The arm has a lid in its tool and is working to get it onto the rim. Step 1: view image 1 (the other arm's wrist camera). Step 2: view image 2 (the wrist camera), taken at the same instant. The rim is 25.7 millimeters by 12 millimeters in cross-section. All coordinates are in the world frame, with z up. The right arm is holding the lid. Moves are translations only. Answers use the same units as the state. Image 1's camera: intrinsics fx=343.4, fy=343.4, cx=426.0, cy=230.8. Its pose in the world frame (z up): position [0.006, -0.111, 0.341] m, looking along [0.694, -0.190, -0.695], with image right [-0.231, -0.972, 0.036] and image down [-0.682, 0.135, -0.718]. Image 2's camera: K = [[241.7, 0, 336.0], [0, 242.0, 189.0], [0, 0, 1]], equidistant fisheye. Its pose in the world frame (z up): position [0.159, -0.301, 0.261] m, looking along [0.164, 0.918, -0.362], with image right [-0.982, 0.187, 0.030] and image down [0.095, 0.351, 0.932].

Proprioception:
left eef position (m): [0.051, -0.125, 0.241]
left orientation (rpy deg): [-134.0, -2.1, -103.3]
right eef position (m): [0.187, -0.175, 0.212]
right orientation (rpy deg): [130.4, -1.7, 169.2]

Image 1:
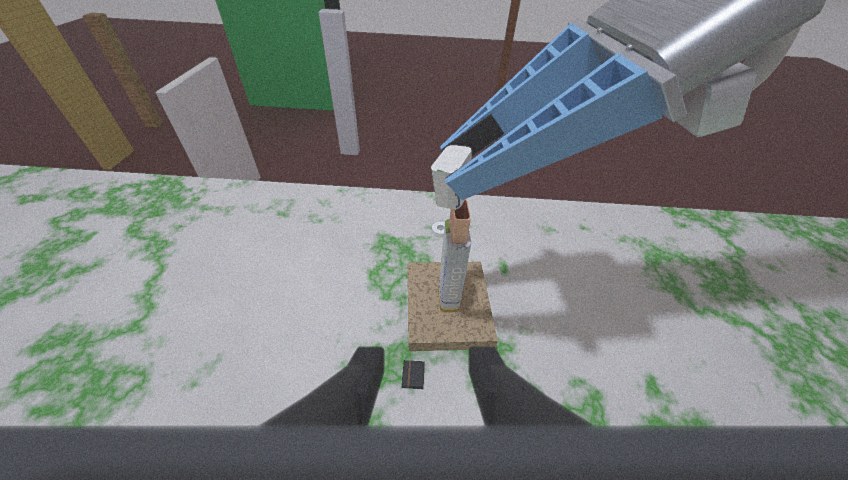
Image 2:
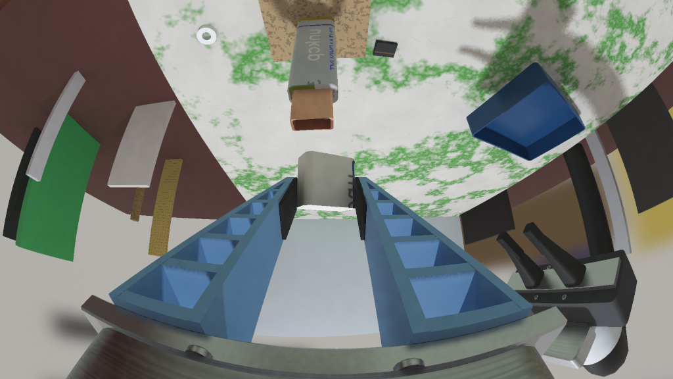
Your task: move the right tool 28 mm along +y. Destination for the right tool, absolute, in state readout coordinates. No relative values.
[0.187, -0.147, 0.212]
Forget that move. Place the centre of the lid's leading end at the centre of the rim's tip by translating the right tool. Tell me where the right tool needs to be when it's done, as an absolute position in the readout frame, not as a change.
[0.194, -0.184, 0.192]
